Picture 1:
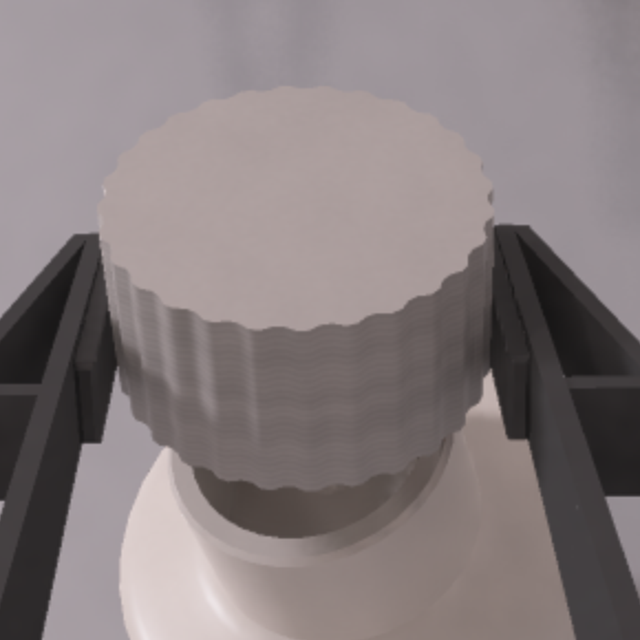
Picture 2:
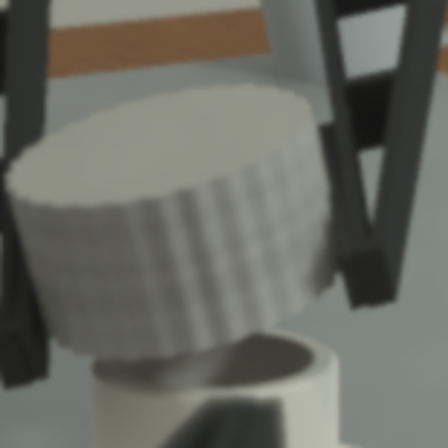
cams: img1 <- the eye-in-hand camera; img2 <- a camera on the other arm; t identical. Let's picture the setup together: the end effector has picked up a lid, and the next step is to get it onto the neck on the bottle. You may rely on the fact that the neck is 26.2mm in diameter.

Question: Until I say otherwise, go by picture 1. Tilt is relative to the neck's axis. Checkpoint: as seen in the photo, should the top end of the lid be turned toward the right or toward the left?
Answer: left

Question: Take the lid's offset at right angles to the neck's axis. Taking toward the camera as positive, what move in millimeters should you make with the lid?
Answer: 1.7 mm

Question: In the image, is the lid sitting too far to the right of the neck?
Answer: Yes

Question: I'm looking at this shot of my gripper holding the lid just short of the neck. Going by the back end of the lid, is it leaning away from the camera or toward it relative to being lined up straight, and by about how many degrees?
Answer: Away from the camera, 4°

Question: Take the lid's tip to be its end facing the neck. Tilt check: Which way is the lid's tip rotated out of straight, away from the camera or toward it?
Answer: The tip is rotated 4° toward the camera.

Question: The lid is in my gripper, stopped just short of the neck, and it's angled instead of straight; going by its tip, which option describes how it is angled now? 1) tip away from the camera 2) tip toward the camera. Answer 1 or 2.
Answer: 2
